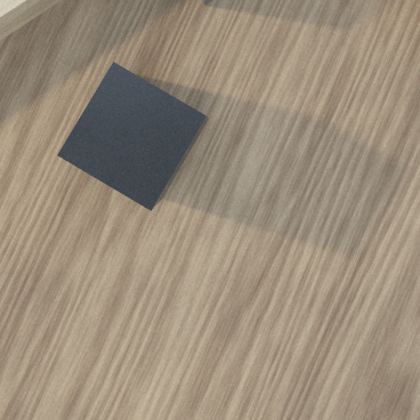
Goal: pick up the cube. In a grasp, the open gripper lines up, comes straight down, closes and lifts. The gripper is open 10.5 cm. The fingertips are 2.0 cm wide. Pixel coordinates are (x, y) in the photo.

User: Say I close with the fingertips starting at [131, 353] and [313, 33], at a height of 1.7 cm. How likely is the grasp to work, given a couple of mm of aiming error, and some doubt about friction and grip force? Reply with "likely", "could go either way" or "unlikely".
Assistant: unlikely
